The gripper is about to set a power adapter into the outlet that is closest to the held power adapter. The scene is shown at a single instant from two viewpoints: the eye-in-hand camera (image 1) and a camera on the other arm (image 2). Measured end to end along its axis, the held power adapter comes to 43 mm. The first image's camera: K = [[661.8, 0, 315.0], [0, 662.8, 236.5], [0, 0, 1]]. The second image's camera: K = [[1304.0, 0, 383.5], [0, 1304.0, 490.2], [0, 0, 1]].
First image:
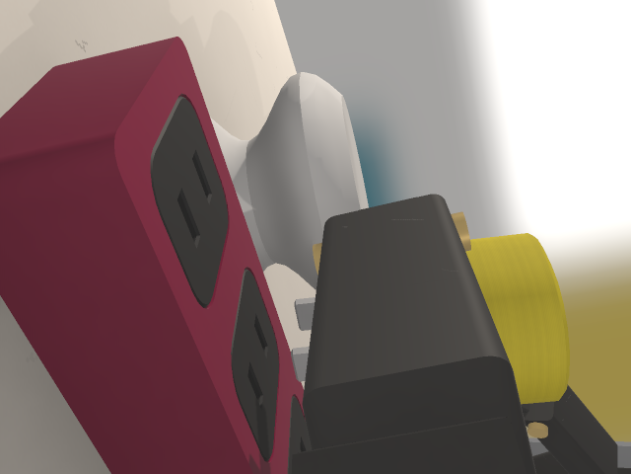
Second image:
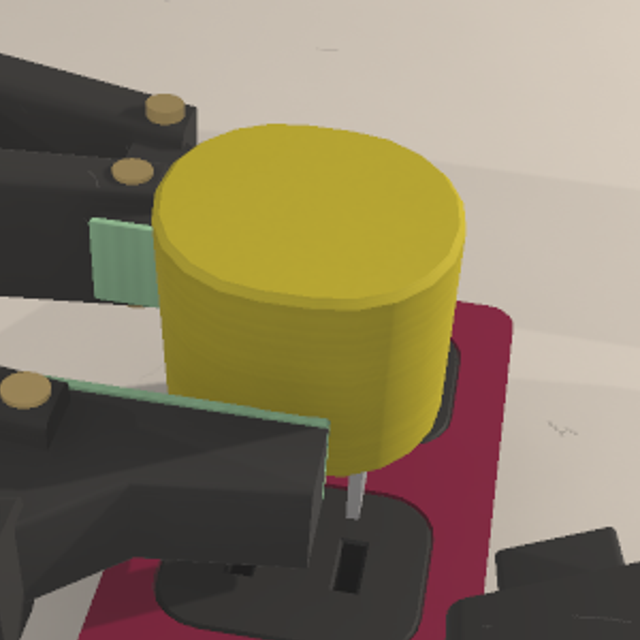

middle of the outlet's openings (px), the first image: (258, 360)
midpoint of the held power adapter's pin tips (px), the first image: (295, 339)
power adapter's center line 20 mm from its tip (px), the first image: (409, 327)
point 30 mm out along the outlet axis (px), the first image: (424, 331)
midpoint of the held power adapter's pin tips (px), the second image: (302, 491)
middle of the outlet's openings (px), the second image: (297, 557)
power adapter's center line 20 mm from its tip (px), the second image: (306, 374)
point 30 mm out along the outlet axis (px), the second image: (308, 370)
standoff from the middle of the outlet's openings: 7.7 mm
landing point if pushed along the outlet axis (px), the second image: (300, 534)
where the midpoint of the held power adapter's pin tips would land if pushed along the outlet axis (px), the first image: (252, 346)

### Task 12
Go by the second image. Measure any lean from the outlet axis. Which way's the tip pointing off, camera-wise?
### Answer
Away from the camera.

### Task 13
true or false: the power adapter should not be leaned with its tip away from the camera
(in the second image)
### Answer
true

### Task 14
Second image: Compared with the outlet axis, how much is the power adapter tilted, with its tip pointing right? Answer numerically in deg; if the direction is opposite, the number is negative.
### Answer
1

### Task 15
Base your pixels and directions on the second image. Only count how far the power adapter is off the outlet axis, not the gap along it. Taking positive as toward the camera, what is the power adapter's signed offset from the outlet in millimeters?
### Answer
-3.6 mm
